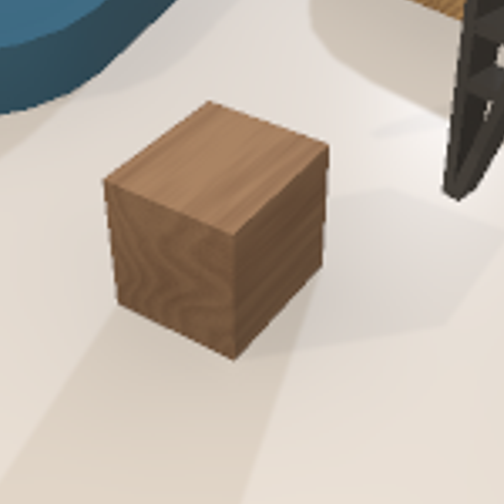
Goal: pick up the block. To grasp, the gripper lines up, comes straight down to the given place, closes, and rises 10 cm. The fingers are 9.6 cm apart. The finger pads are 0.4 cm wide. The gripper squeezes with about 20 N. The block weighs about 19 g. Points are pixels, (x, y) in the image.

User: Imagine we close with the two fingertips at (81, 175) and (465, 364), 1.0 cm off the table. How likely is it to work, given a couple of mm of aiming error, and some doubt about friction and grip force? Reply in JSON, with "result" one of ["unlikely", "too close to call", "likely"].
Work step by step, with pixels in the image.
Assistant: Way in: clear.
The fingers overlap it by 2.2 cm from their tips.
Width at the pads: 2.8 cm
Once gripped, the pads press on it head-on.
Weight: about 19 g
Center of mass: (221, 225), 0.2 cm horizontally from the middle of where it's gripped
The pads can hold that.
Answer: {"result": "likely"}
